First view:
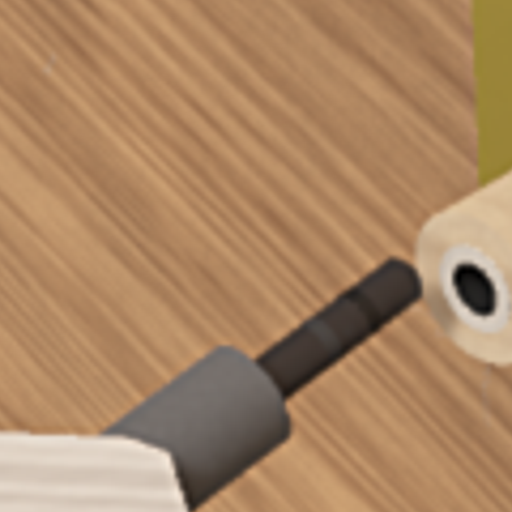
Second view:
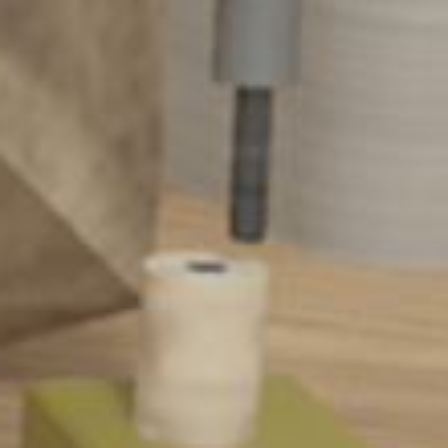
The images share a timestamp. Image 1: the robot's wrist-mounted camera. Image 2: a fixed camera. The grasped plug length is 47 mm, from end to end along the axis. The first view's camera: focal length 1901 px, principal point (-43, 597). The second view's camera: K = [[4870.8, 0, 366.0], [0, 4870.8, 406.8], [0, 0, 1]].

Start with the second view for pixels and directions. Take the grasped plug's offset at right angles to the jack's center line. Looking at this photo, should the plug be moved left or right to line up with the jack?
It should be moved left.

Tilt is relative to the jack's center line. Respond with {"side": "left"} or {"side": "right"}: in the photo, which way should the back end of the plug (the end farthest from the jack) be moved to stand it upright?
{"side": "right"}

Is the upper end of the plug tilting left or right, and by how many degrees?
Left, 2 degrees

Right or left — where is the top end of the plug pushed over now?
It is pushed over to the left.

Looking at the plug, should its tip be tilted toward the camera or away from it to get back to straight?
away
